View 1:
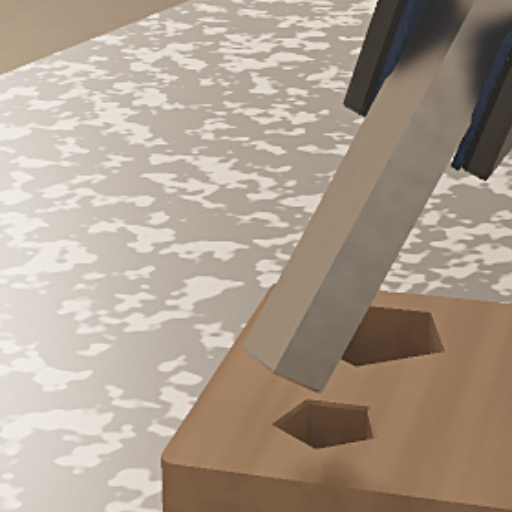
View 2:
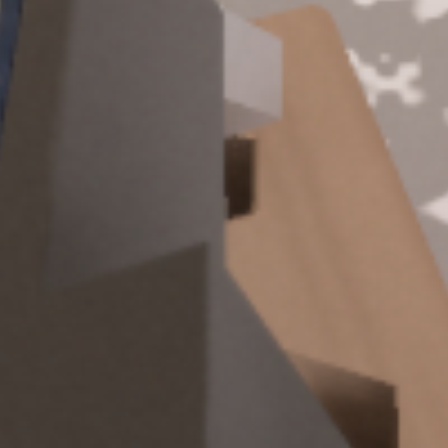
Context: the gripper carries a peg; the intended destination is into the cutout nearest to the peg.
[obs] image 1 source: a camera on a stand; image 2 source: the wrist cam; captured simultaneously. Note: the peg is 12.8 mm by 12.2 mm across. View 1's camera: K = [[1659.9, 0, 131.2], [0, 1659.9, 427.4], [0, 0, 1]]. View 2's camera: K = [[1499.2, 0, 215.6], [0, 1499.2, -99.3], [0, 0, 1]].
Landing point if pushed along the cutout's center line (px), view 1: (283, 429)
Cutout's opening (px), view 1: (328, 423)
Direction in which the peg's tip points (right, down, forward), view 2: [0.34, 0.24, 0.91]
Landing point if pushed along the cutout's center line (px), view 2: (236, 130)
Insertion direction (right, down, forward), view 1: [0.03, 0.88, 0.47]
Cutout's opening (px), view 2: (194, 173)
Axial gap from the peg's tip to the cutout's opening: 9.3 mm
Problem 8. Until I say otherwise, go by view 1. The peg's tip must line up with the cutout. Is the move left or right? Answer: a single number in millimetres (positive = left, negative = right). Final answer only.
-6.4
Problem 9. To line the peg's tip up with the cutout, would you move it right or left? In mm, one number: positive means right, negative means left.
6.4
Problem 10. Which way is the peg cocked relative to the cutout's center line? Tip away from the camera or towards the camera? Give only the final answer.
Towards
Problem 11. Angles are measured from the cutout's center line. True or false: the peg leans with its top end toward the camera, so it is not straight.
False
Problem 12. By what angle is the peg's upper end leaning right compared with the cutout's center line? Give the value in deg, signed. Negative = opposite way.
27
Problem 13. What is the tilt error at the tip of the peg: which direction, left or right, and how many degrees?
Left, 27°
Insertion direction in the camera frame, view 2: [0.06, 0.66, 0.75]
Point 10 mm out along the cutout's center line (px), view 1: (330, 359)
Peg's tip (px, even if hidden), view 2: (232, 80)
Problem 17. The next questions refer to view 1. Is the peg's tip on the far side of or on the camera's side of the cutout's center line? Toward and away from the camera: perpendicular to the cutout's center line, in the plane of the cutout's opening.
Camera's side
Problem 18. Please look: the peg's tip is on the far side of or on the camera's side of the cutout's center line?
Camera's side
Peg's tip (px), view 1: (284, 370)
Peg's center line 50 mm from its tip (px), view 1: (463, 42)
